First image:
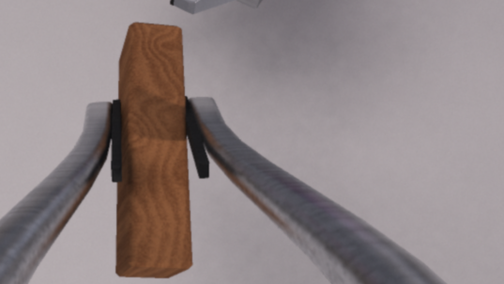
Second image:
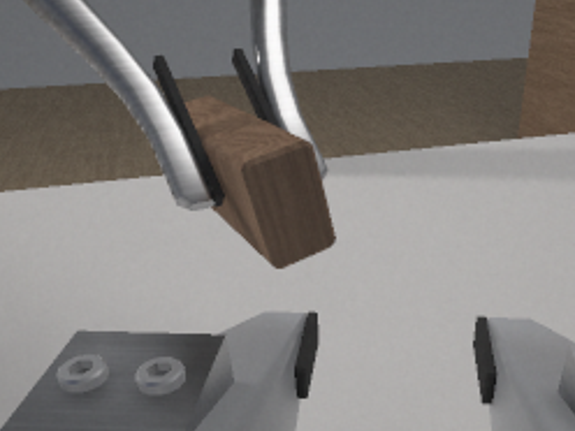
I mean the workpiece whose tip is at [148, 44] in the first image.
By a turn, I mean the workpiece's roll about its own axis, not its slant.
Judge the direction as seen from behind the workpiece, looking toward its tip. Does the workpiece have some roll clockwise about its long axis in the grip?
yes
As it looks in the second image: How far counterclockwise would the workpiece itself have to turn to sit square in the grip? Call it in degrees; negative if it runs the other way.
-10
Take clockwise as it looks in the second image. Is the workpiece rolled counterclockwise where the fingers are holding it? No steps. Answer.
yes
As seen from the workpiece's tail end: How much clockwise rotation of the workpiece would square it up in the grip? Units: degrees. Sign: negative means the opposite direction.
-10
